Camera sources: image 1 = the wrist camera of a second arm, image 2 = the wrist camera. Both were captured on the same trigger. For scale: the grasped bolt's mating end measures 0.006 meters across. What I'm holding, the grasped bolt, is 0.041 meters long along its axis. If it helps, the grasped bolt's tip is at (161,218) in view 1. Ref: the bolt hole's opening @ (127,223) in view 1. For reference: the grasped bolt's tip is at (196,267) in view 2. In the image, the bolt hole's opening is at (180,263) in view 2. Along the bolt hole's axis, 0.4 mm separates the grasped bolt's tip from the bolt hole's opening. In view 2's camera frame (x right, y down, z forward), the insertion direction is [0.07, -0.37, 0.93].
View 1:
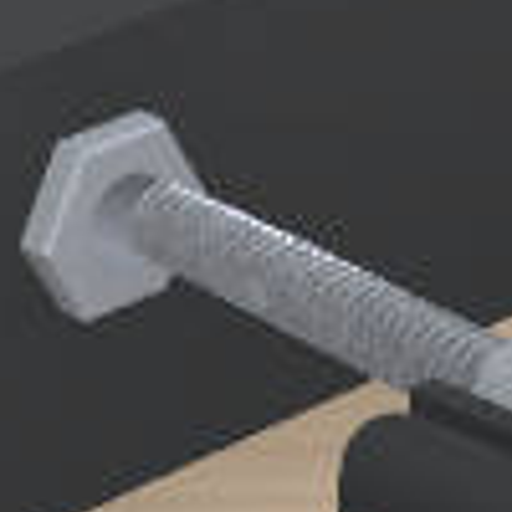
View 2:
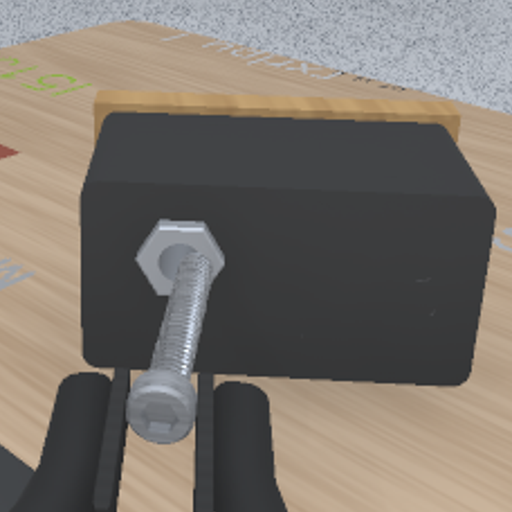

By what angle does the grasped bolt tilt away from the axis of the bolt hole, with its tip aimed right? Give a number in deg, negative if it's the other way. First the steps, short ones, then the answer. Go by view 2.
Tip at (196,267)
30 mm back along its center line: (171,368)
If it were straight, that would be at (192,370)
The difference has a component of 21.4 px left
At about 7.11 px/mm, that's 21.4 / 7.11 = 3.0 mm
Its rear end leans asin(3.0 / 30) = 6° that way, so its tip points right
So: 6

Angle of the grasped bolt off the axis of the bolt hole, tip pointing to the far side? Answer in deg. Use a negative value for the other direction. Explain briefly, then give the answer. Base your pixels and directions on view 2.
Tip at (196,267)
30 mm back along its center line: (171,368)
If it were straight, that would be at (192,370)
The difference has a component of 0.1 px to the far side
At about 6.03 px/mm, that's 0.1 / 6.03 = 0.0 mm
Its rear end leans asin(0.0 / 30) = 0° that way
So: 0
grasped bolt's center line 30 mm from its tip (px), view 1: (445,362)
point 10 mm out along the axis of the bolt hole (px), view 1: (225,263)
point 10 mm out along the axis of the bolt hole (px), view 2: (178,293)
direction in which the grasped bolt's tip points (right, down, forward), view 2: [0.17, -0.36, 0.92]
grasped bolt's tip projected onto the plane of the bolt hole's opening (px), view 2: (196,266)
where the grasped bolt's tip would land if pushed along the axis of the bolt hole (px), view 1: (157,216)

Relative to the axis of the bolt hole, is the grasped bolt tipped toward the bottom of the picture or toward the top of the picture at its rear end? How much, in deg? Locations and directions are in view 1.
down, 3°

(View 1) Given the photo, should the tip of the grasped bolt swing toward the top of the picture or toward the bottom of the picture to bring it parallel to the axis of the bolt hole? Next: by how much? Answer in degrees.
down, 3°
